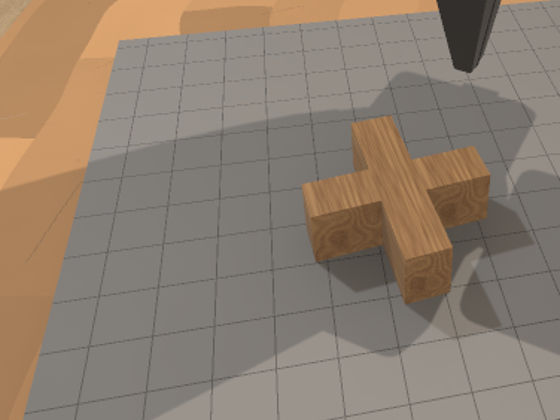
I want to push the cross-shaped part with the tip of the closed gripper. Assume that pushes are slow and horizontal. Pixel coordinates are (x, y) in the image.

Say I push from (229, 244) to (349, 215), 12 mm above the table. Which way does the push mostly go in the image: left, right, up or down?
right

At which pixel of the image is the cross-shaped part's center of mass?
(397, 201)

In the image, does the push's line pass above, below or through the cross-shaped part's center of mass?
Through it

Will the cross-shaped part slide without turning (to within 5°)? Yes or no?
Yes
